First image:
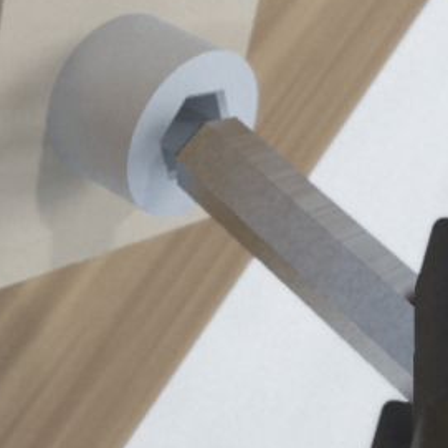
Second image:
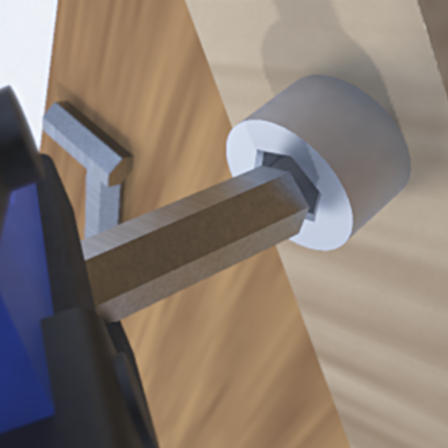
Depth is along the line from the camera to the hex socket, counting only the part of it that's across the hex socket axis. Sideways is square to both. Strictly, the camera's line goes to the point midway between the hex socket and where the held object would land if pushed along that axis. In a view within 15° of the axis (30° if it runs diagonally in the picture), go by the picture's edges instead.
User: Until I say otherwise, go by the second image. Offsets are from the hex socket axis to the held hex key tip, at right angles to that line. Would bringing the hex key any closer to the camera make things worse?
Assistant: Yes
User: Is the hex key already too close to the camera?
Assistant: Yes
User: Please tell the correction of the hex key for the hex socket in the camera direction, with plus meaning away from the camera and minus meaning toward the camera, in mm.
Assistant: +1.1 mm
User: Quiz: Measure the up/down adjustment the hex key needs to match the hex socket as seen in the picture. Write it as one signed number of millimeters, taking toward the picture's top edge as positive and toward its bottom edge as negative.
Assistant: +0.7 mm
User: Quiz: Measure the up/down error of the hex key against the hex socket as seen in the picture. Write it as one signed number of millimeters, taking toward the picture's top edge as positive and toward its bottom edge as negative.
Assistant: -0.7 mm
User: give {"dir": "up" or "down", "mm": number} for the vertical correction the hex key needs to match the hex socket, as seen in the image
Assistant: {"dir": "up", "mm": 0.7}
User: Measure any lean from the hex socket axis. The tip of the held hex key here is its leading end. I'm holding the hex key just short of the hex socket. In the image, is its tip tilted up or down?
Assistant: Down
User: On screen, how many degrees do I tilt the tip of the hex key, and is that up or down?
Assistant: 11°, up
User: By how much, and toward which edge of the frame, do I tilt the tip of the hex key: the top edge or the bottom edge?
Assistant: 11° toward the top edge
